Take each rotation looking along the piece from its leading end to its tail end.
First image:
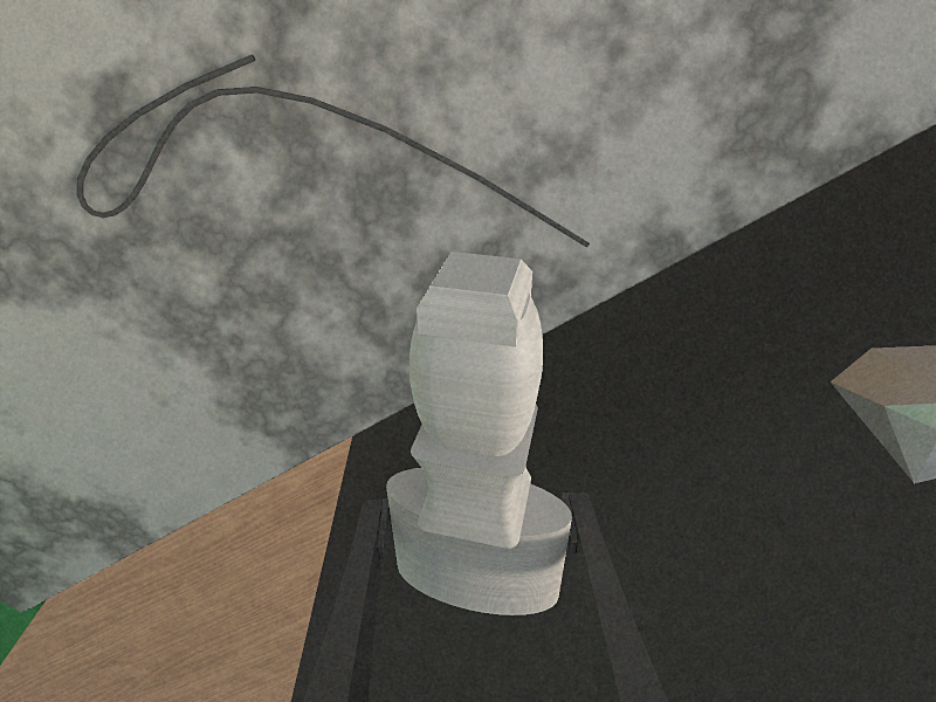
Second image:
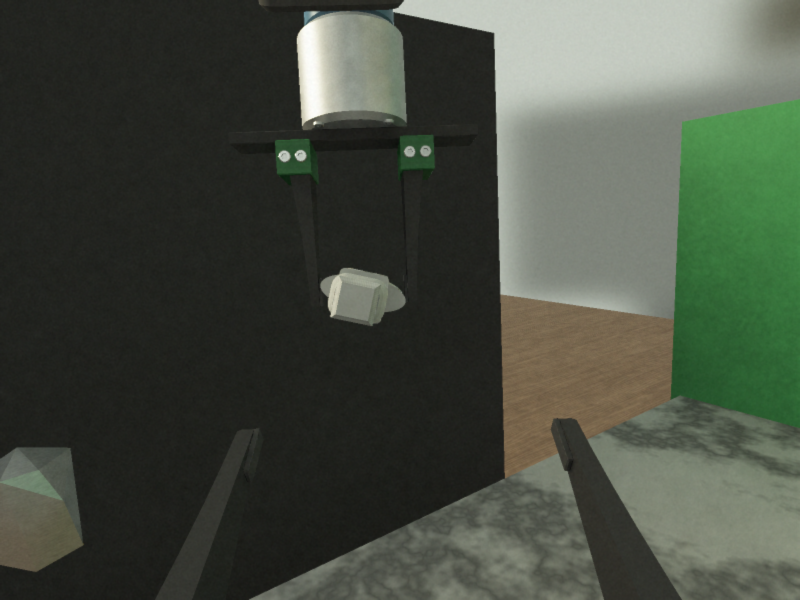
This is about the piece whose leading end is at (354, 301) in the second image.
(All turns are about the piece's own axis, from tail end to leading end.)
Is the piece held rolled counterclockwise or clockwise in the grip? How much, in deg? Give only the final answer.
Clockwise, 15°
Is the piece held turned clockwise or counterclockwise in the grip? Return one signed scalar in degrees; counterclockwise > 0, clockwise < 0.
-15
